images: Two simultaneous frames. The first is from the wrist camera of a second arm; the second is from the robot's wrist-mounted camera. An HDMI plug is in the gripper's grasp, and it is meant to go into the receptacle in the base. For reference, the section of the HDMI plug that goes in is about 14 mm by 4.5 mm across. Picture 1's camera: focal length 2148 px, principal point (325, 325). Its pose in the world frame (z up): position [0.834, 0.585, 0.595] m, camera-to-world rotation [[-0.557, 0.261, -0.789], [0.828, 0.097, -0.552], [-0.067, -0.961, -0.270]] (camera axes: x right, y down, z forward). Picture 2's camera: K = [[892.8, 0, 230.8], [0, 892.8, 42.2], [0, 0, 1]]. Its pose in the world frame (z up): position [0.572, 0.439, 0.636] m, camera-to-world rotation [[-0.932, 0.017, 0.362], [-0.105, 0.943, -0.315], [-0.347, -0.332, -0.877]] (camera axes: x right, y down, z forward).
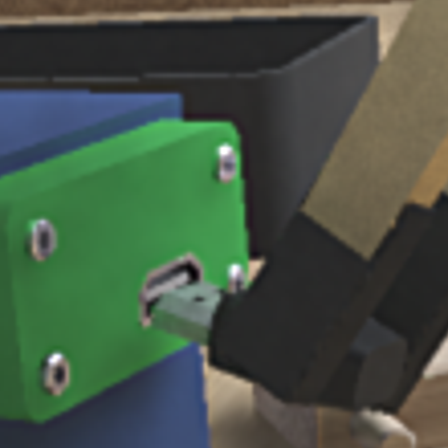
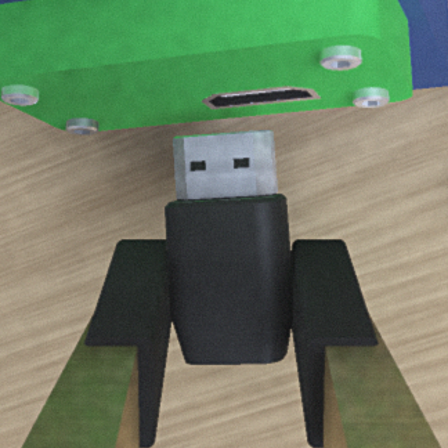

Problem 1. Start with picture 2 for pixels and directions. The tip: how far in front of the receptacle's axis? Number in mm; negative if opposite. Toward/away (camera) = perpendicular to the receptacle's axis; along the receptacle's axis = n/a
-2

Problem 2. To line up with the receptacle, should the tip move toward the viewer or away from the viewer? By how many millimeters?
Toward, 2 mm

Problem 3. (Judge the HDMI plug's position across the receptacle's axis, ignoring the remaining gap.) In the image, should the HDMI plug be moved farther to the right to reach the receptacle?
Yes

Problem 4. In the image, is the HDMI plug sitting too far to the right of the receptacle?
No

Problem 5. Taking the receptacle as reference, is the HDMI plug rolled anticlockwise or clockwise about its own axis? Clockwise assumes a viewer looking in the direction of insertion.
Clockwise

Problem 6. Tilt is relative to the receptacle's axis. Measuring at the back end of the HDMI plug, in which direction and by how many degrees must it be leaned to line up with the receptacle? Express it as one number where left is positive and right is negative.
+4°

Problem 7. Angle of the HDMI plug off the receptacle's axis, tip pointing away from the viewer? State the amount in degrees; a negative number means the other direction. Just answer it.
-14

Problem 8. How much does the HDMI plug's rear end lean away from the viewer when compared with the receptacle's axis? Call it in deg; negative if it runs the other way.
14
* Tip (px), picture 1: (179, 301)
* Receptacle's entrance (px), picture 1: (171, 287)
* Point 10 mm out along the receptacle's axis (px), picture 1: (235, 291)
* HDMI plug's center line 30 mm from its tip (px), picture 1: (377, 374)
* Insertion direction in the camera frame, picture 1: [-0.88, -0.07, 0.46]
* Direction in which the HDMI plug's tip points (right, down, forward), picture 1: [-0.86, -0.31, 0.39]
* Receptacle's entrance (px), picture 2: (257, 97)
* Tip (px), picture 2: (221, 133)
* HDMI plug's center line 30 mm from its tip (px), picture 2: (236, 353)
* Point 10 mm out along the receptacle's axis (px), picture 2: (258, 167)
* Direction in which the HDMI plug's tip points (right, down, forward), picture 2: [-0.07, -0.99, 0.11]
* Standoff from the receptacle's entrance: 5 mm
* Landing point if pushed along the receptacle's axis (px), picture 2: (221, 101)
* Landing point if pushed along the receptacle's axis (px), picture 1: (150, 299)
